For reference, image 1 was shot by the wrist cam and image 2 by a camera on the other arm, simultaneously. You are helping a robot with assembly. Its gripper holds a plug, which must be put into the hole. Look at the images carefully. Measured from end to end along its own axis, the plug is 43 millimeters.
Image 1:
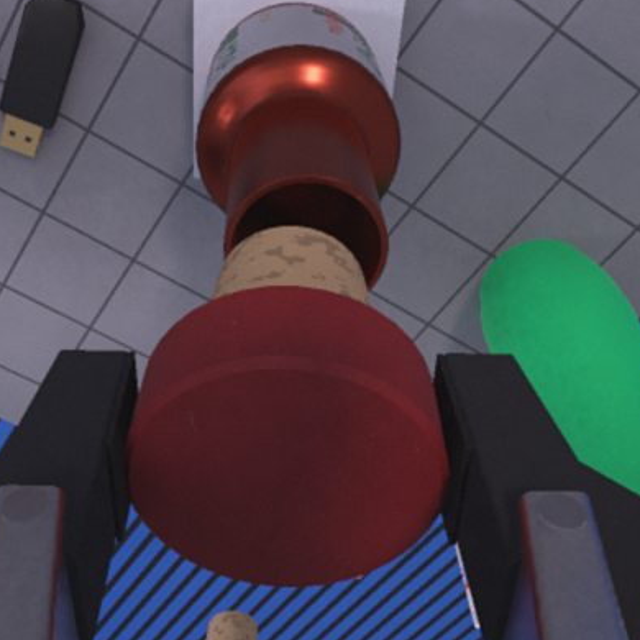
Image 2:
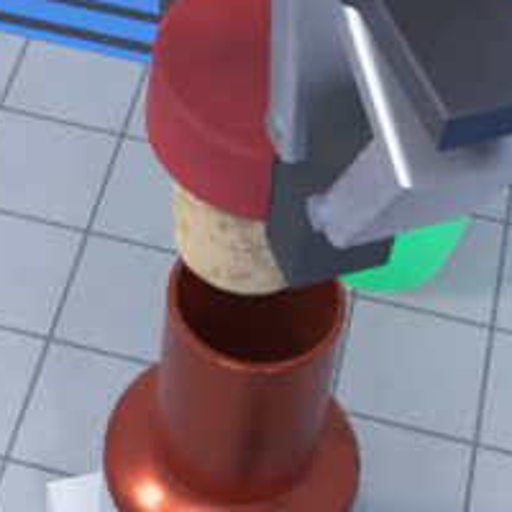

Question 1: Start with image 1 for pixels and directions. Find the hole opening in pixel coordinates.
(305, 251)
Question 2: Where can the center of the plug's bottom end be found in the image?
(290, 290)
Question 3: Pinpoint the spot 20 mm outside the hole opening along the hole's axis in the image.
(310, 308)
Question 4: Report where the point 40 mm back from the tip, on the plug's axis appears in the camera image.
(284, 471)
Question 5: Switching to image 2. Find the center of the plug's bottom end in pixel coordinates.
(245, 233)
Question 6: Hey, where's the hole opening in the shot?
(256, 295)
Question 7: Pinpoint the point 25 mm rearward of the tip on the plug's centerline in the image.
(267, 136)
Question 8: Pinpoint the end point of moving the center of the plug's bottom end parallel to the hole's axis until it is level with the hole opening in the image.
(233, 318)
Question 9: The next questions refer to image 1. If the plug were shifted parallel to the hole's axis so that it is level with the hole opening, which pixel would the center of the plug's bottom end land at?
(288, 224)
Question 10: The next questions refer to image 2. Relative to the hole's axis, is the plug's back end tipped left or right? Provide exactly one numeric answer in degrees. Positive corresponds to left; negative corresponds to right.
-3
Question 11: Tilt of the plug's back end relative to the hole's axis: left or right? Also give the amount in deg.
Right, 3°
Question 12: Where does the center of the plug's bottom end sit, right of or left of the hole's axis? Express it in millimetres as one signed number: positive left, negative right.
+3.5
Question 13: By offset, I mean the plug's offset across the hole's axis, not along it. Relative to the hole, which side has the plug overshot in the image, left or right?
Left
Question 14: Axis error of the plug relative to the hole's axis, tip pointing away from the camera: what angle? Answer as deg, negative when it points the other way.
+1
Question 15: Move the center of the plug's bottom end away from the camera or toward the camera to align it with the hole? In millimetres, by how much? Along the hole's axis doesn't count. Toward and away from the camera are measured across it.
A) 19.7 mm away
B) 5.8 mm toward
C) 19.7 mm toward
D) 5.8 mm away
D
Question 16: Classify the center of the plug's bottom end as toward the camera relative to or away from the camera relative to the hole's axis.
Toward
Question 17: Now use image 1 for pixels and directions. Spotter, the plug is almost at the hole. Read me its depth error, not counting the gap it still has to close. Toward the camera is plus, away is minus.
+6.1 mm
